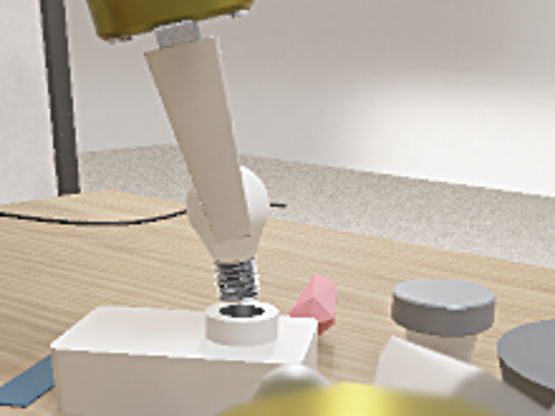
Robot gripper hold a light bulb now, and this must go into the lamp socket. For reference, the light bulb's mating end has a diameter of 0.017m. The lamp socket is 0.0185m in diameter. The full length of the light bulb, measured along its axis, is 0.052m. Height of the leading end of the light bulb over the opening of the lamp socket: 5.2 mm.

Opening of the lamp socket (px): [241, 310]
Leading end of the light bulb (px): [239, 297]
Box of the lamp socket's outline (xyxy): [218, 304, 265, 317]
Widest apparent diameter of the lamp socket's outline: 46 px
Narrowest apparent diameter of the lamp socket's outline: 14 px
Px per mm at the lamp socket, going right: 2.5
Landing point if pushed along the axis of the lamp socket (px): [239, 310]
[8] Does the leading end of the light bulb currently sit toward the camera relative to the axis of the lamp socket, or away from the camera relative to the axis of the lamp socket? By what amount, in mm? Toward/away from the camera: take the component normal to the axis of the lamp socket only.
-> Hard to tell from this view: probably between 1 mm toward and 14 mm away. I'd look again from closer, or from another side.
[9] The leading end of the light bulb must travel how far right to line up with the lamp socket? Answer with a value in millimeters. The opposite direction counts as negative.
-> 1
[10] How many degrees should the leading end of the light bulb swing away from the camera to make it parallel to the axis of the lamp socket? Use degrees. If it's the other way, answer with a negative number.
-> 0.0
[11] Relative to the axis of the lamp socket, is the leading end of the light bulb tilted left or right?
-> Right
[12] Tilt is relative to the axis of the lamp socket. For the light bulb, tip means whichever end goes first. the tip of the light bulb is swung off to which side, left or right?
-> right
